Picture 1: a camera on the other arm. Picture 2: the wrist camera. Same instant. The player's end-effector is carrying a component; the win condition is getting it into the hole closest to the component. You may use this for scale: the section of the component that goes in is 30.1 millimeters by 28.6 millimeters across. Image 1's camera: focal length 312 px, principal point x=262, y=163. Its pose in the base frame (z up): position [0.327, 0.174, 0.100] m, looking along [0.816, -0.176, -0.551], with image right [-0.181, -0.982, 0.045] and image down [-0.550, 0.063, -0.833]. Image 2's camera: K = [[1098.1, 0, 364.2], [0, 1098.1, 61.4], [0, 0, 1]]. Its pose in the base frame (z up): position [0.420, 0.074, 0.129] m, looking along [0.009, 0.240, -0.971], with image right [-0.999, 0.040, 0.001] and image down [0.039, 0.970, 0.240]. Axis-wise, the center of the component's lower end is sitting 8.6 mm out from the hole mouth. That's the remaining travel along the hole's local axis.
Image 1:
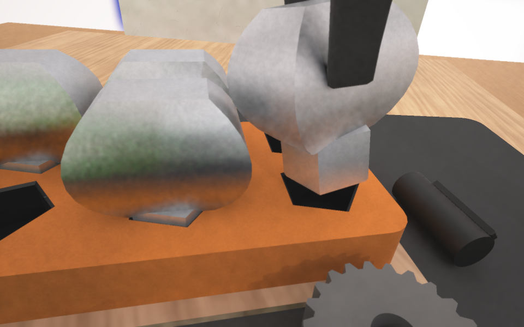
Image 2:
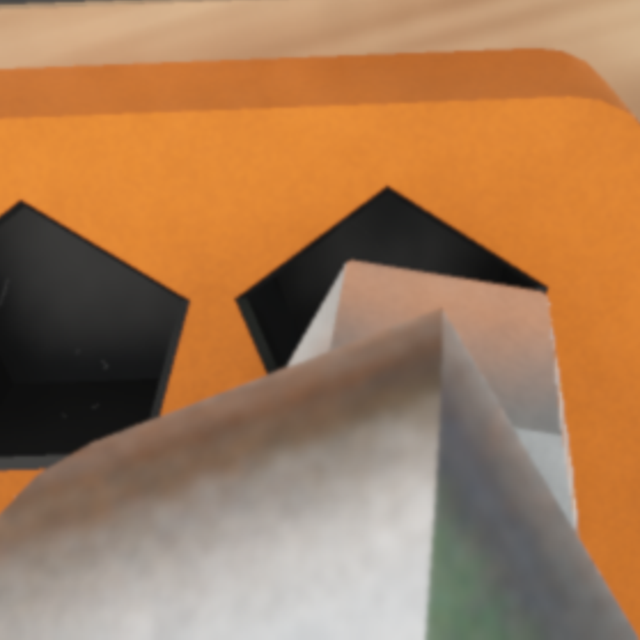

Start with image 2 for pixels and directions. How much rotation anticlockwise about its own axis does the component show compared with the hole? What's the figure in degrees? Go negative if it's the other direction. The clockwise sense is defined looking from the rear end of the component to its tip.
26
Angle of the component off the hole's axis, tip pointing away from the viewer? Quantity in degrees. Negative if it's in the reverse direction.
-9
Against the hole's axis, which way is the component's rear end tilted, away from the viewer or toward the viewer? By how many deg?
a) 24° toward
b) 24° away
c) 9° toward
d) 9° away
d
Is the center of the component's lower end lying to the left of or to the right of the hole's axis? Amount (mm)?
3 mm right
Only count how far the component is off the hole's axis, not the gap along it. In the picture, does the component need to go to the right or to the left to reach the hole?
It needs to go to the left.
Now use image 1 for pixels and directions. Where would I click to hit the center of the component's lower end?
x=326, y=172
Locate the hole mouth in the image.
x=319, y=185
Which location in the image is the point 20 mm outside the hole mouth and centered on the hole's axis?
x=327, y=141
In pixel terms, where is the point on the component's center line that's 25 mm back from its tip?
x=324, y=109
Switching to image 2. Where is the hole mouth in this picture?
x=393, y=339
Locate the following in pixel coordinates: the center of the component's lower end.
x=425, y=380
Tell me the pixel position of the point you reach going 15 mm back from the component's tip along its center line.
x=418, y=496
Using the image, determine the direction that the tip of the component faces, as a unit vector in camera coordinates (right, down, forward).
[0.09, -0.39, 0.92]
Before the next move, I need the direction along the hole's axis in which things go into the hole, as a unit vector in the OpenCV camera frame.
[0.00, -0.24, 0.97]
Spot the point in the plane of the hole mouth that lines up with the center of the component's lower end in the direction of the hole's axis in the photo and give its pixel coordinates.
x=421, y=337
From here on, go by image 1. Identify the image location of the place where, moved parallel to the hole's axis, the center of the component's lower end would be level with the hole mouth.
x=322, y=190
